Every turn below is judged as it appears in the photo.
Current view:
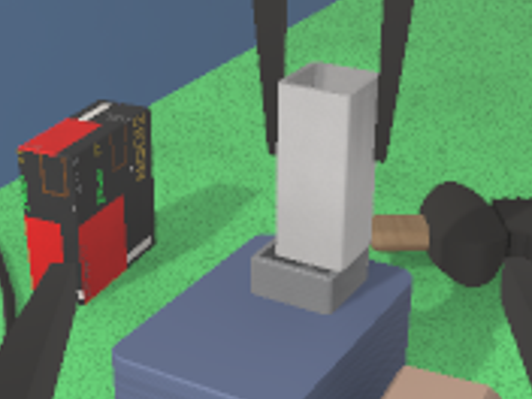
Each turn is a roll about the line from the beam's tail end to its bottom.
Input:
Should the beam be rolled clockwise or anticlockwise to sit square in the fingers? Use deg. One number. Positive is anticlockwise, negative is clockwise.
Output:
21
